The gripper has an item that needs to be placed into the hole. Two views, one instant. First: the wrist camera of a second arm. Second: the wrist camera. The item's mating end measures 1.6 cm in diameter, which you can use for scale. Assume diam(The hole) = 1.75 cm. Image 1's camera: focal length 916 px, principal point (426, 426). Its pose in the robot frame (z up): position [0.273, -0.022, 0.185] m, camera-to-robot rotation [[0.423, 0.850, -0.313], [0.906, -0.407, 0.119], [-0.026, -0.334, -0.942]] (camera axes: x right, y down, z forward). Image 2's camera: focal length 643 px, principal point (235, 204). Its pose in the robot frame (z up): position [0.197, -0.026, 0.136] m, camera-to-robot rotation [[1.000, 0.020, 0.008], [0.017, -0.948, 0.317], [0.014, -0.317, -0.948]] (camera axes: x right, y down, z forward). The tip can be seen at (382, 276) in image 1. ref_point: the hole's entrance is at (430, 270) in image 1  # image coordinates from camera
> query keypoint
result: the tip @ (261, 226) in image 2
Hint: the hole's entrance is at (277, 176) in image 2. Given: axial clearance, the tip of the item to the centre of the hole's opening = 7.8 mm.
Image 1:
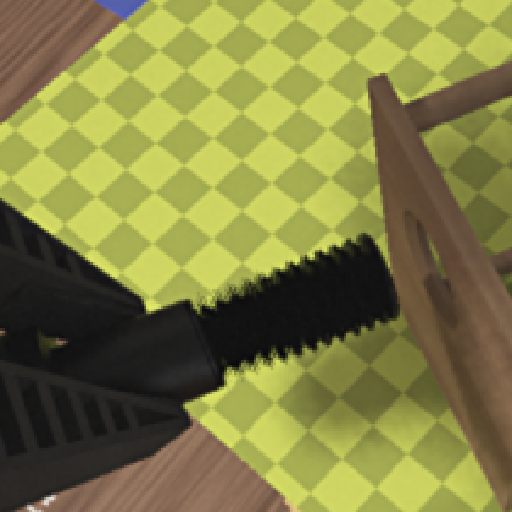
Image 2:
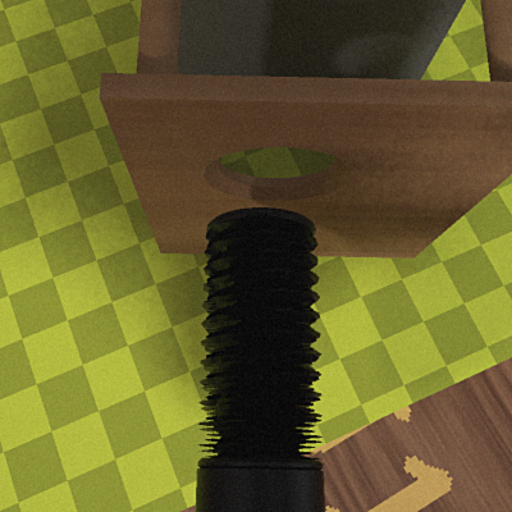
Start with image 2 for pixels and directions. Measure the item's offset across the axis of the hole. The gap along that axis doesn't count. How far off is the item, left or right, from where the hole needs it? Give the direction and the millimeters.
2 mm left
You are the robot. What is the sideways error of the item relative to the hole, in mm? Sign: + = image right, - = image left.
-2 mm
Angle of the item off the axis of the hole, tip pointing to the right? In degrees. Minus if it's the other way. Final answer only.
0
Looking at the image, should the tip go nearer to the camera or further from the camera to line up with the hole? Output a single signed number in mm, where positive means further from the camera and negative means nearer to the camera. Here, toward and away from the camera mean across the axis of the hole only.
1
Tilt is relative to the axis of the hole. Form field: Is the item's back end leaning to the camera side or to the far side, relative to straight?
The back end leans 4° to the camera side.
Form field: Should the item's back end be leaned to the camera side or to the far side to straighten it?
The back end should be leaned 4° to the far side.
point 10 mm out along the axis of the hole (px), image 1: (376, 293)
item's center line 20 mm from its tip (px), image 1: (270, 319)
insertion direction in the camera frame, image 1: [0.91, -0.41, 0.12]
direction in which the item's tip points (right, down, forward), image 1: [0.91, -0.38, 0.19]
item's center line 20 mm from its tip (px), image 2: (260, 371)
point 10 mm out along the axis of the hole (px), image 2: (277, 243)
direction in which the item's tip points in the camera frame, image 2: [0.02, -0.92, 0.39]
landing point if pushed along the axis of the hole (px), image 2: (261, 175)
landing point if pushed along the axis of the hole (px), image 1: (424, 258)
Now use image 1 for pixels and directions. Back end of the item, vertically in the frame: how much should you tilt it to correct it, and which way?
2°, down
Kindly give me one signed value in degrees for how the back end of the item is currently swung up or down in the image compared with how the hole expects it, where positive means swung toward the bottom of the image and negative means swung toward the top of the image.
-2°
